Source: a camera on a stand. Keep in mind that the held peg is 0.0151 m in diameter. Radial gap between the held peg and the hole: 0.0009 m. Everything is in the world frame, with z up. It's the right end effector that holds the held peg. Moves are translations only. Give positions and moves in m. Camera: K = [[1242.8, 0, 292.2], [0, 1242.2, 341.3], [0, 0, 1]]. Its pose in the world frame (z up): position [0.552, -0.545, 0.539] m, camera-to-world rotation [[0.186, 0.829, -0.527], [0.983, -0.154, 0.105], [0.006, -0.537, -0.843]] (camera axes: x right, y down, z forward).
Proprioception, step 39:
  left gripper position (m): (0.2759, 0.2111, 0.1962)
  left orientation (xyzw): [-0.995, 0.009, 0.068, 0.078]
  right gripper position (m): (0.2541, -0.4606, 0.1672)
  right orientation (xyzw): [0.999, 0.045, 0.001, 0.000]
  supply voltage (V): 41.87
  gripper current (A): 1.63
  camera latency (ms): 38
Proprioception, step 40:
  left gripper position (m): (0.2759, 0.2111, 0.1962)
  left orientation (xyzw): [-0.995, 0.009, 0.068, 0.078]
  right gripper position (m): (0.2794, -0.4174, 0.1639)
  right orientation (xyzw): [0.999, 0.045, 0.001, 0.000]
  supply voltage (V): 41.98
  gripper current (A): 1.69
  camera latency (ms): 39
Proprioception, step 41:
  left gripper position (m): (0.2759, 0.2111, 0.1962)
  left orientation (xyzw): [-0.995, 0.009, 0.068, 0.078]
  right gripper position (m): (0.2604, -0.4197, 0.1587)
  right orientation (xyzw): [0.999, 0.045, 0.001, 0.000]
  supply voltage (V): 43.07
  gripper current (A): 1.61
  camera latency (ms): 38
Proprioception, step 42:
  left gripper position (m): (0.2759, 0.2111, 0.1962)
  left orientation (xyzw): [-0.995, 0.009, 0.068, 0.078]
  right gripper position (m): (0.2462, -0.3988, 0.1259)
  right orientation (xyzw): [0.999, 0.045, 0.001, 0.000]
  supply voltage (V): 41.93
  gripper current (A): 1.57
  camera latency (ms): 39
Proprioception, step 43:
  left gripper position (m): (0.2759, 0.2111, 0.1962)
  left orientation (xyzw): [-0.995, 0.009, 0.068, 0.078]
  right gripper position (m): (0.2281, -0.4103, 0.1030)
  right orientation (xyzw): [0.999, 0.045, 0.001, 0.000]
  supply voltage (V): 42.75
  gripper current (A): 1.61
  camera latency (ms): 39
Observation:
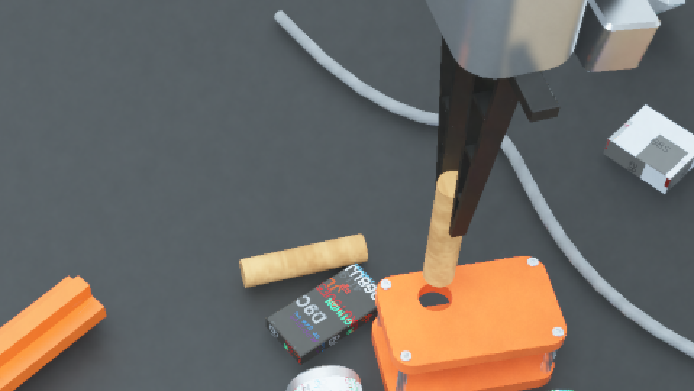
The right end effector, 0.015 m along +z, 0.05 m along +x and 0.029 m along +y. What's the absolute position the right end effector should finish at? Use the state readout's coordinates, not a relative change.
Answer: (0.2781, -0.3813, 0.1180)
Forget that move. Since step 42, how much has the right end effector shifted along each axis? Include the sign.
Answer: (-0.0181, -0.0115, -0.0229)
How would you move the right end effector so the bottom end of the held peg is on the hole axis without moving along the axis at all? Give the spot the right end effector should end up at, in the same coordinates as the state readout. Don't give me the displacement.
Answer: (0.2281, -0.4099, 0.1030)
